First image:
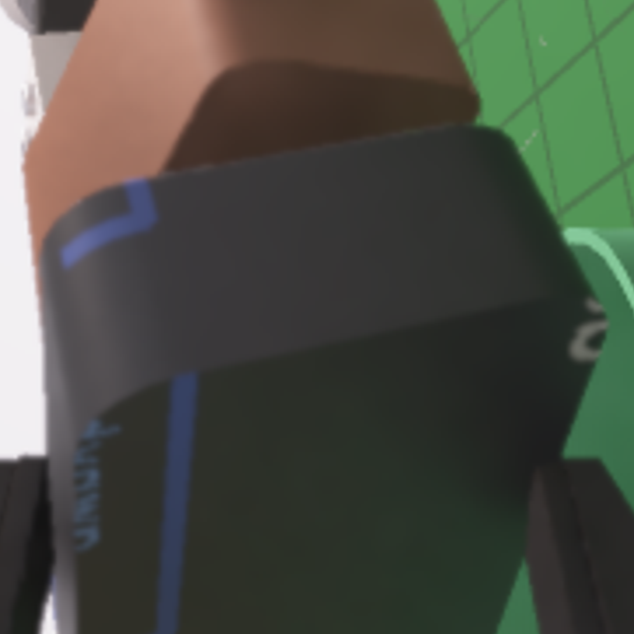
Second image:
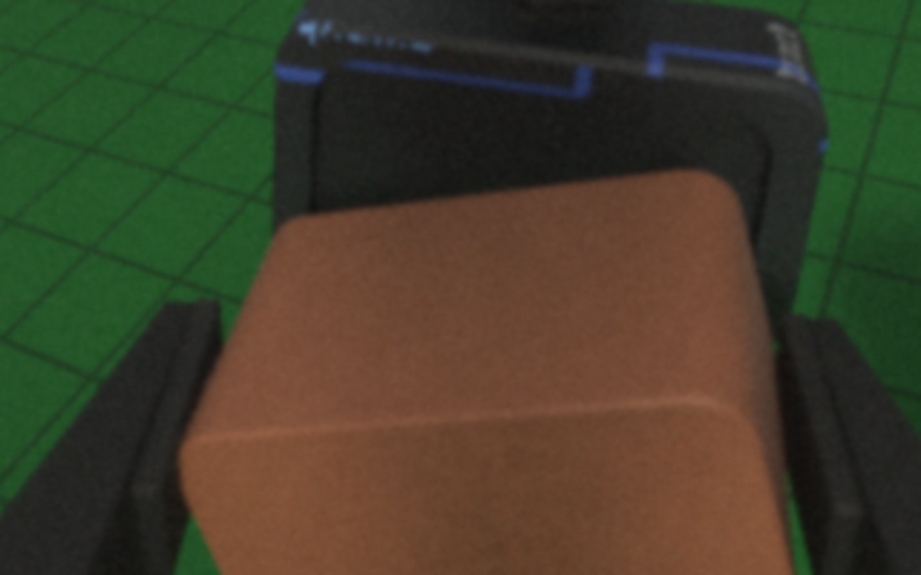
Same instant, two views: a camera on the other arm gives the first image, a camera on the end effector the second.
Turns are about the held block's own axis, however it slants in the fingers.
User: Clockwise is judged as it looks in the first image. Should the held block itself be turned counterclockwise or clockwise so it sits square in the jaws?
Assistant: counterclockwise
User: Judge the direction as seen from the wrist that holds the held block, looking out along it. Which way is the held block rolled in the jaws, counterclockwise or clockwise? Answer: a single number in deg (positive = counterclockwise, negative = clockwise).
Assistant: 15.8
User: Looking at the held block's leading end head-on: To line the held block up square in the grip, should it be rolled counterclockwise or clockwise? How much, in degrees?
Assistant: counterclockwise, 15.8 degrees
